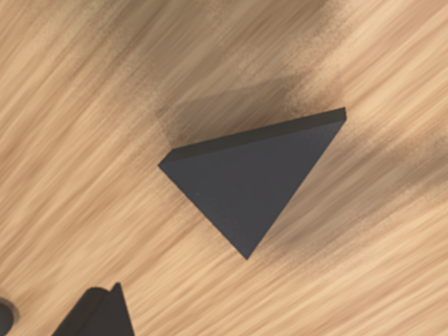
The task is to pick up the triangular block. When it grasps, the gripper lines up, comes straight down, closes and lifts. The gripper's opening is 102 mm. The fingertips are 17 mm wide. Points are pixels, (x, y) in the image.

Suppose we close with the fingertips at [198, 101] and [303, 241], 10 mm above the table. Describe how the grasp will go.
It's held firmly, and lifts cleanly.
